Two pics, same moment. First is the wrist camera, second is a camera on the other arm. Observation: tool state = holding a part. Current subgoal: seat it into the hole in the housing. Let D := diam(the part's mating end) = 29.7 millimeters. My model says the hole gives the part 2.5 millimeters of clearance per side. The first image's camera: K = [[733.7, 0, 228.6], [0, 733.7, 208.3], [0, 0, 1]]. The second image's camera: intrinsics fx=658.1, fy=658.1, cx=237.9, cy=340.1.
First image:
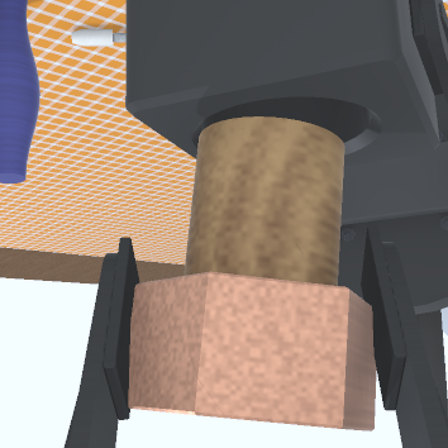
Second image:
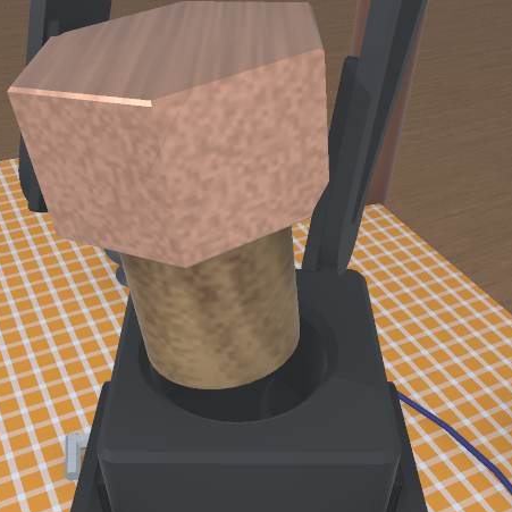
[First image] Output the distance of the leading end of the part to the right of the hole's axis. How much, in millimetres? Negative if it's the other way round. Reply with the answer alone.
-3
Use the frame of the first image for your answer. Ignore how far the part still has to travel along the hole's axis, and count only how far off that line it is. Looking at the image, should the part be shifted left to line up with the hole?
No
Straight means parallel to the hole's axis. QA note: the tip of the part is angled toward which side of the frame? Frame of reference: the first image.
Right
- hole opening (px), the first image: (286, 135)
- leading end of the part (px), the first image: (271, 145)
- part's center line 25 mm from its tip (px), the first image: (261, 265)
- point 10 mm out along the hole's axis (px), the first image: (288, 182)
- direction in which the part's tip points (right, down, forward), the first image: [0.09, -0.96, 0.27]
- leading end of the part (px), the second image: (222, 335)
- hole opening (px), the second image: (238, 346)
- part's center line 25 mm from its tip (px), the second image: (202, 221)
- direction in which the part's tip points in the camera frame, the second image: [0.12, 0.76, 0.63]
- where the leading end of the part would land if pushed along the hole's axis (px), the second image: (223, 342)
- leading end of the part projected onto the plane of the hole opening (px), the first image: (270, 136)
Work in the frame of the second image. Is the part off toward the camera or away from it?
away
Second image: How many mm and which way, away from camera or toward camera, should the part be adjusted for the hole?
1 mm toward the camera.
